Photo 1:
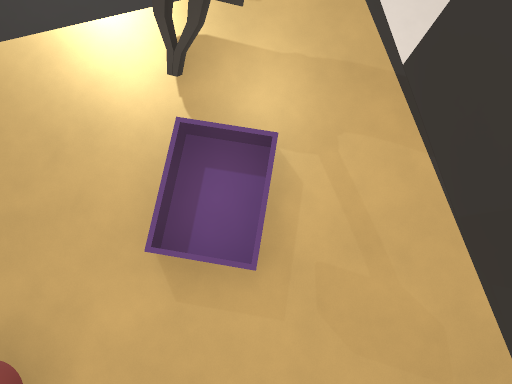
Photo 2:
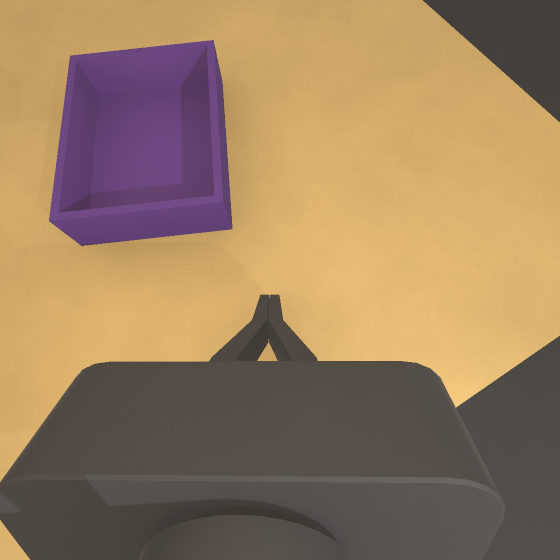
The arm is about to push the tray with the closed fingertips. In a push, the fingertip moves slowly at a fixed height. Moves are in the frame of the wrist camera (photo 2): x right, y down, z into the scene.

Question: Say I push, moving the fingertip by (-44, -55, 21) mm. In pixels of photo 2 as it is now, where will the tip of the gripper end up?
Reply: (188, 199)

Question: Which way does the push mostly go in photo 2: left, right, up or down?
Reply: up

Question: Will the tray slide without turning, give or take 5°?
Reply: Yes.
